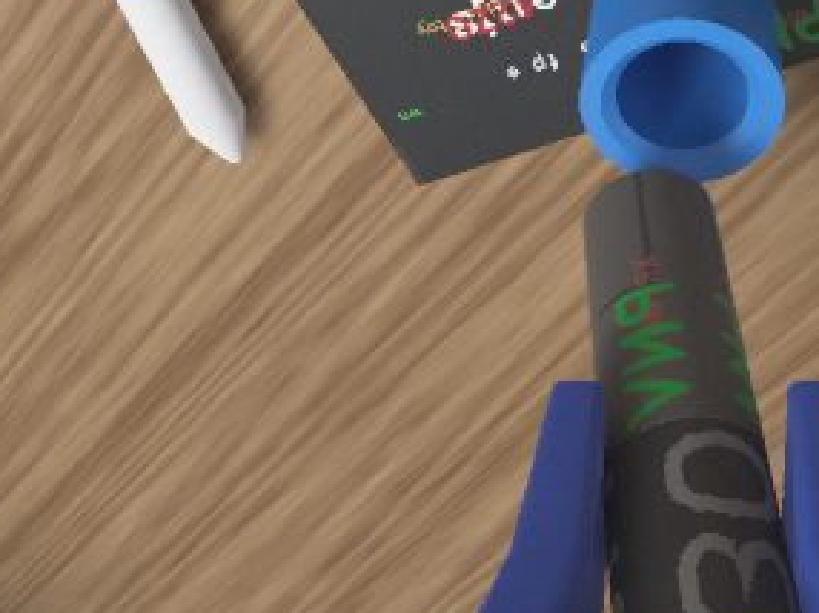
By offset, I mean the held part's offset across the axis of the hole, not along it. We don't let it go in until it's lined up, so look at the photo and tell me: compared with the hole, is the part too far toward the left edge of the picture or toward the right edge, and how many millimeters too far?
Toward the left edge, 4.1 mm
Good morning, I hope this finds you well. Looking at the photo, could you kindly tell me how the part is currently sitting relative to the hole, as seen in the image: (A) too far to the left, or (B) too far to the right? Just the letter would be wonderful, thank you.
A
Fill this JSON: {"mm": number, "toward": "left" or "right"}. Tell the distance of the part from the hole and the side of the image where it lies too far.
{"mm": 4.1, "toward": "left"}
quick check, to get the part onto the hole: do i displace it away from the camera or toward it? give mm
toward the camera, 11.6 mm
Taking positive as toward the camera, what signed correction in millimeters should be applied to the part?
+11.6 mm
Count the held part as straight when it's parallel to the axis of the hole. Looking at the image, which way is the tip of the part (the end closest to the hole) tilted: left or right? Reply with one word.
left
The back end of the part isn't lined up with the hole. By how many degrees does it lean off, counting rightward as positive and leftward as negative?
+8°
